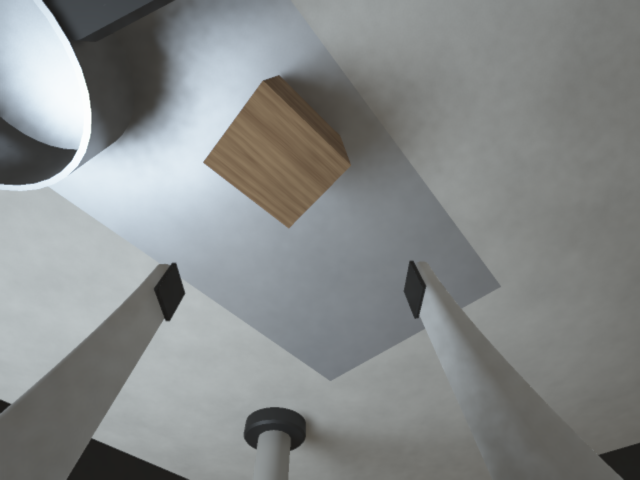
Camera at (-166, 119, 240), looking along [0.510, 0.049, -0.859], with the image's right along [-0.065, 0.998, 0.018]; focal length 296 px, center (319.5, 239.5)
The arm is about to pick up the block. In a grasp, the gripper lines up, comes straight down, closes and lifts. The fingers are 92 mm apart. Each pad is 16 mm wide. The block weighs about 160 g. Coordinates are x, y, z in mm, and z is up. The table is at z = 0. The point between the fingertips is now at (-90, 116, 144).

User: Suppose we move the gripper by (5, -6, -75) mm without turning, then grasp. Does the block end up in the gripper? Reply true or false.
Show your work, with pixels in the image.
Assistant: Open fingertips: (218, 209) and (363, 209)
Their height above the table: 69 mm
Way in: clear.
The fingers overlap it by 9 mm from their tips.
They meet a corner or a slope.
That's too steep for friction to hold.
Answer: false

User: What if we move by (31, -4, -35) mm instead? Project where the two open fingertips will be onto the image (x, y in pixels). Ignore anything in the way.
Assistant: (208, 282) and (371, 280)

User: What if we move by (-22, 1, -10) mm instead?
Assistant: (184, 217) and (414, 216)

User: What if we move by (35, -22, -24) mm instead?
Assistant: (168, 300) and (340, 298)

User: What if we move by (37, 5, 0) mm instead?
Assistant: (204, 341) and (398, 338)

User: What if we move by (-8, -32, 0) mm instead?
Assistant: (95, 257) and (331, 255)

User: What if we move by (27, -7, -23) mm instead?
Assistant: (194, 291) and (370, 289)

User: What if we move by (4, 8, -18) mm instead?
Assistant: (216, 261) and (411, 259)

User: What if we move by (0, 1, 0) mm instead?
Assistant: (183, 278) and (408, 276)
